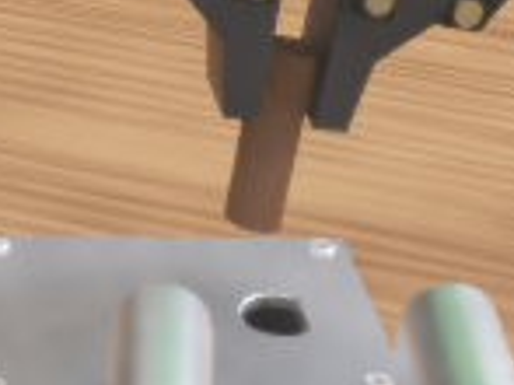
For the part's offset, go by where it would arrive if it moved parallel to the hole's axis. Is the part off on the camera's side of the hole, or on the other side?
the other side
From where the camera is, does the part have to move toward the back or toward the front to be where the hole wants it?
front
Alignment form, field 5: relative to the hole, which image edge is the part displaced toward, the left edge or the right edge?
Left edge
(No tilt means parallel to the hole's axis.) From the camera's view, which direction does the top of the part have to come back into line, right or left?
Left
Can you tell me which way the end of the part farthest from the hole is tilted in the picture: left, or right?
Right
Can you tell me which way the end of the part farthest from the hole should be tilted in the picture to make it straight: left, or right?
Left
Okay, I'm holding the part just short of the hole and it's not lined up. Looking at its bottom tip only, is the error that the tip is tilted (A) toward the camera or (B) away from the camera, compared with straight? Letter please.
A
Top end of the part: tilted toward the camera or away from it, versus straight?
Away
